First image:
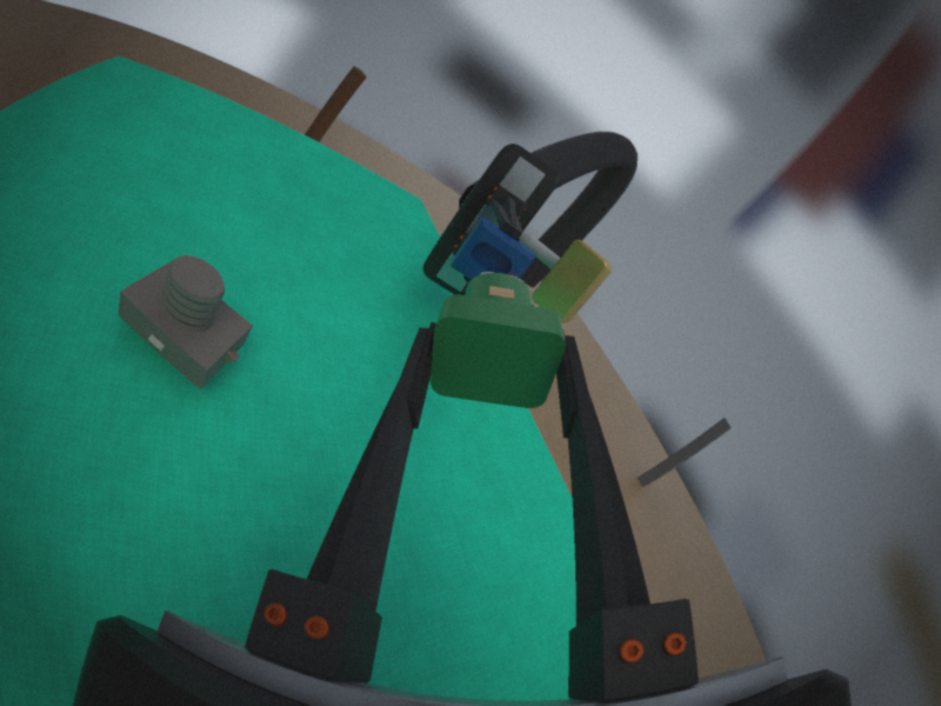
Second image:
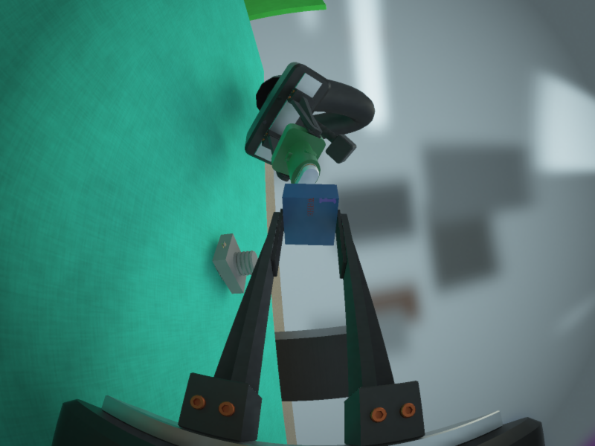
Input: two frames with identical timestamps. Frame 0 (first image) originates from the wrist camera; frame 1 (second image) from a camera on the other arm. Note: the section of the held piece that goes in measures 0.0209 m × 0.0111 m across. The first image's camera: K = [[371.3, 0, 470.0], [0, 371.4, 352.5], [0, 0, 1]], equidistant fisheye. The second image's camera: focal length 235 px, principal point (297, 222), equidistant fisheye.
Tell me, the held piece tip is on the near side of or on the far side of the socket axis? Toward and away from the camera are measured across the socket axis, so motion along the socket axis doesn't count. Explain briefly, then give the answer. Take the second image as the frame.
The second image: tip at (307, 181), socket at (311, 208)
The first image: tip at (499, 284), socket at (491, 259)
Let g be the gap along the axis, d the offset away from the second image's camera, and s the offset to the right in the second image
s ≈ -3.0 mm
In the second image it looks 17.0 mm out along the axis: 0.57 g - 0.82 d - 0.02 s = 17.0
In the first image it looks 2.0 mm across the axis (right is positive): -0.77 d + 0.64 s = 2.0
Solving: g = 22.4 mm, d = -5.1 mm
Answer: near side

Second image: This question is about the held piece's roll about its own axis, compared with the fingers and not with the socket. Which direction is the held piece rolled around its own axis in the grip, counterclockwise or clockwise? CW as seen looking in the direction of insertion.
clockwise

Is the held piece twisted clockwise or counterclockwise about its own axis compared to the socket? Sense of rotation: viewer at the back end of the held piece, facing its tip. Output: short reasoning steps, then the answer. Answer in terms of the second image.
Across its tip, its midline runs from (300, 179) to (314, 184)
Matched to the socket, that would run from (299, 182) to (315, 181)
So it's rolled about 26° counterclockwise
Answer: counterclockwise

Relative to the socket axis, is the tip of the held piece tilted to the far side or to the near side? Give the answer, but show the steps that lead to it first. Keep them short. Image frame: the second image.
Tip at (307, 181)
50 mm back along its center line: (296, 150)
If it were straight, that would be at (308, 153)
The difference has a component of 3.0 px to the near side
At about 1.11 px/mm, that's 3.0 / 1.11 = 2.7 mm
Its back end leans asin(2.7 / 50) = 3° that way, so its tip points to the far side
Answer: far side

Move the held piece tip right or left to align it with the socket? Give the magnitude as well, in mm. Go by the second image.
3.0 mm right

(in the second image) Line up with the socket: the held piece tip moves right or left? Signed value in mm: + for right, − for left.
3.0

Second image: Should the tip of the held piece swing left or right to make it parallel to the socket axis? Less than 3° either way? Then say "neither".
left

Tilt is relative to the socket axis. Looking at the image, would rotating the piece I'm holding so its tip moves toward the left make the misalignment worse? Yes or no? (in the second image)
No
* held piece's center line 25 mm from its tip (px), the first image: (497, 316)
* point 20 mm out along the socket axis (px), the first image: (492, 270)
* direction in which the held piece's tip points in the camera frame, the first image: [0.09, -0.63, 0.77]
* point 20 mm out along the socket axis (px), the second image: (311, 190)
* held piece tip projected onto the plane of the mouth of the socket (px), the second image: (306, 200)
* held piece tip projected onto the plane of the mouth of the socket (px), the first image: (497, 270)

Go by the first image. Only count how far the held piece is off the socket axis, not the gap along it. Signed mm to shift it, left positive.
1.9 mm

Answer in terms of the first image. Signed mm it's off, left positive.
-1.9 mm
